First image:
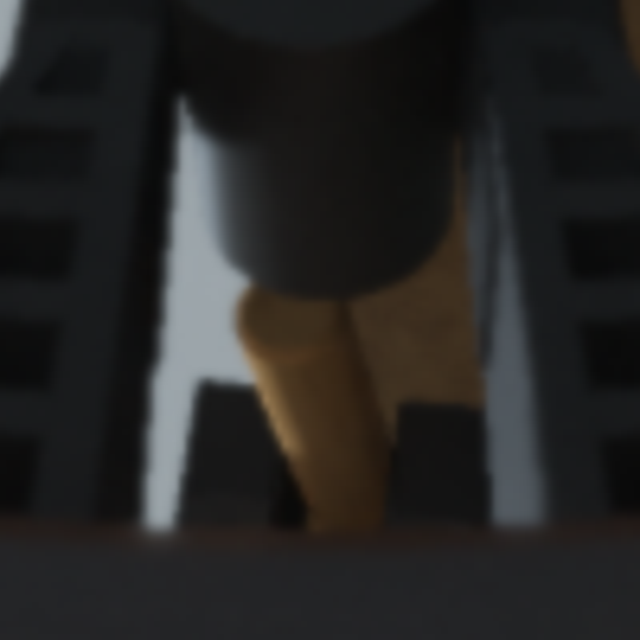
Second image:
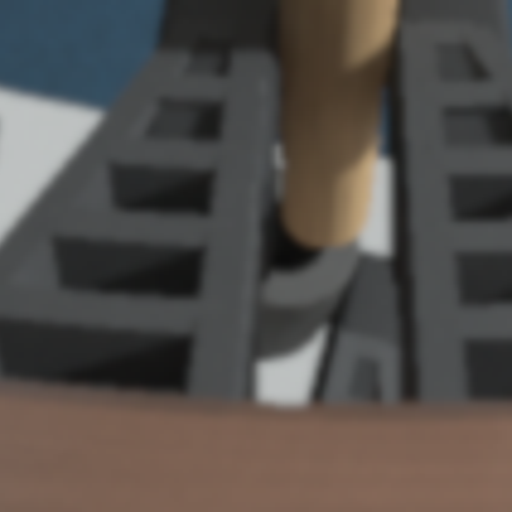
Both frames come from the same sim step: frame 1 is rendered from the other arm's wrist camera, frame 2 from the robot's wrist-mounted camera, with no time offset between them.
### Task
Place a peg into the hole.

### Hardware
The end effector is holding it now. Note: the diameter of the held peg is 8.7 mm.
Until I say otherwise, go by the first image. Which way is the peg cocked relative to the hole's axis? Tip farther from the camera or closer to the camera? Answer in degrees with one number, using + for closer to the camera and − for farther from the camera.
2
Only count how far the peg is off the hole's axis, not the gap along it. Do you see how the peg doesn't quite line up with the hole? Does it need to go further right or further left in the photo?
It needs to go further right.
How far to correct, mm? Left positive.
-3.4 mm
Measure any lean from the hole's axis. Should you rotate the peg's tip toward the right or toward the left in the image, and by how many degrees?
Toward the right, 6°
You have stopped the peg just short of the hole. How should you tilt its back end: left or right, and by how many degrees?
Left, 6°
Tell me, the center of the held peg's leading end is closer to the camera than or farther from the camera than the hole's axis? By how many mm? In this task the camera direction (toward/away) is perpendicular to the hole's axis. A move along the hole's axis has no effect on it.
closer, 0.8 mm
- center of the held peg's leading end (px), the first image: (288, 309)
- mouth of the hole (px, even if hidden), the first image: (328, 199)
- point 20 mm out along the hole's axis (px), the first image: (337, 332)
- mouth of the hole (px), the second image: (282, 234)
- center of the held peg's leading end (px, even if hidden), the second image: (325, 212)
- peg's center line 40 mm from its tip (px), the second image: (335, 28)
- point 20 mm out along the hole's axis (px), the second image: (300, 177)
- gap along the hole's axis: 14.2 mm
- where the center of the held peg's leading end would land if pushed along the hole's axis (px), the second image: (310, 250)
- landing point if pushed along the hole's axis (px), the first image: (279, 212)
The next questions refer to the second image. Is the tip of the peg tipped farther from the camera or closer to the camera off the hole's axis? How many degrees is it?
closer, 2°
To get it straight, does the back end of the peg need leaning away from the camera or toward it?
Toward the camera
